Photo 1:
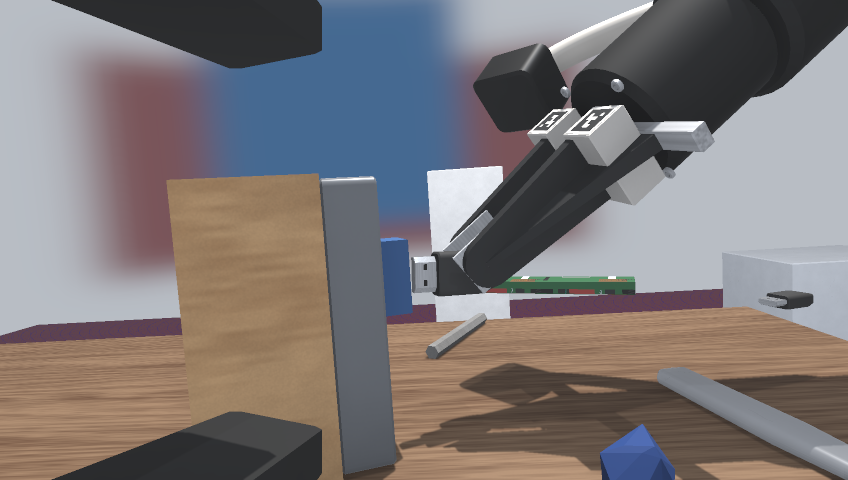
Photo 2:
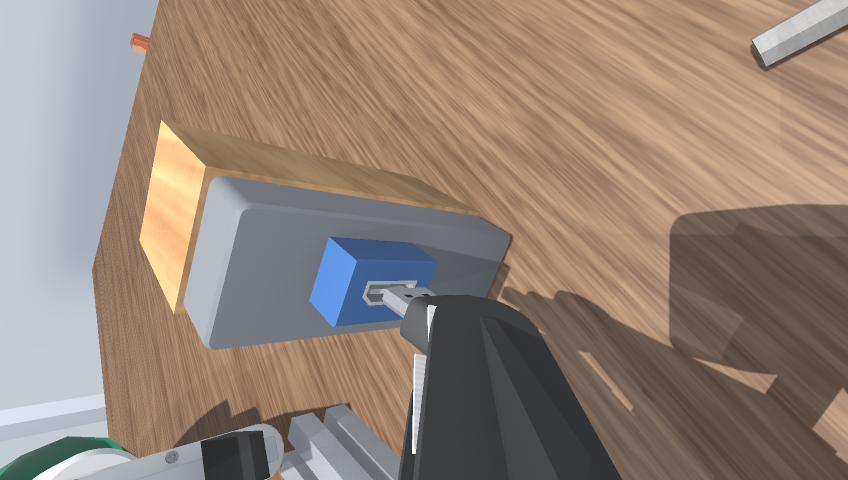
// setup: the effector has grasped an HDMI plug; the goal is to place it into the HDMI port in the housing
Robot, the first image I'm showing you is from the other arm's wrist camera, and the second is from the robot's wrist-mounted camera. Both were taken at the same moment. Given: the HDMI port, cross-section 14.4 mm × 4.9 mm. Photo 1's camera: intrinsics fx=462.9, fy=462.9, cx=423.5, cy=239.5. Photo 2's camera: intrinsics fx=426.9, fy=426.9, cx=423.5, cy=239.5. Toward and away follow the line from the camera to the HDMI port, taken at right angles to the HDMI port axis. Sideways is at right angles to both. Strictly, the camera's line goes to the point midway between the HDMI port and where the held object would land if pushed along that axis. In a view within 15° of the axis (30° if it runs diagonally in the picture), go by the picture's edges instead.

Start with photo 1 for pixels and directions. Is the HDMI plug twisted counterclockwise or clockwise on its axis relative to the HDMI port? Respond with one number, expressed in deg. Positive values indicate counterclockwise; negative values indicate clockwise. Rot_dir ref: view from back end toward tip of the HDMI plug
-2

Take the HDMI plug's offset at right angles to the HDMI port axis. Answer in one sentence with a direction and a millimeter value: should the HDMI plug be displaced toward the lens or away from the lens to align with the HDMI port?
It should be displaced 1.2 mm toward the lens.

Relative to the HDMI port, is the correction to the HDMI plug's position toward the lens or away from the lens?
Toward the lens

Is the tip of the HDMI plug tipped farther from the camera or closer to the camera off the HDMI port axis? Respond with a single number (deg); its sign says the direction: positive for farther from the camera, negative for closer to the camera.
-3

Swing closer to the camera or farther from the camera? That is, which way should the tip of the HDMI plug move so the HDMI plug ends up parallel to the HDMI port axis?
farther

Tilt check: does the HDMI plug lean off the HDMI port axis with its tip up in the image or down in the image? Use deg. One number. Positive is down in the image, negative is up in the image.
-3

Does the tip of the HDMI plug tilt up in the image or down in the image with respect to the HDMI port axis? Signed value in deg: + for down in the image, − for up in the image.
-3
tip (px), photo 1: [413, 275]
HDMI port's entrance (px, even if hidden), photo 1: [404, 273]
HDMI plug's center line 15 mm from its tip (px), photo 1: [449, 273]
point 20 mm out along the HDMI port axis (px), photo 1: [454, 268]
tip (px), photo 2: [402, 295]
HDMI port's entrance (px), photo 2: [389, 292]
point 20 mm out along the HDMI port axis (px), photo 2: [442, 338]
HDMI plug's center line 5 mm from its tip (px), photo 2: [416, 305]
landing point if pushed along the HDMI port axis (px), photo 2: [394, 288]
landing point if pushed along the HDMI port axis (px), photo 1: [404, 276]

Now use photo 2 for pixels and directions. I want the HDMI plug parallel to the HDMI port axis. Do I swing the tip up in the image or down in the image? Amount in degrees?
4 degrees up

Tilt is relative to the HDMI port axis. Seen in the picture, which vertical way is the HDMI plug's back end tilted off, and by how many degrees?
Up, 4°

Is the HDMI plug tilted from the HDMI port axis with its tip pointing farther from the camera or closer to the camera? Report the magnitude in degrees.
1 degree closer
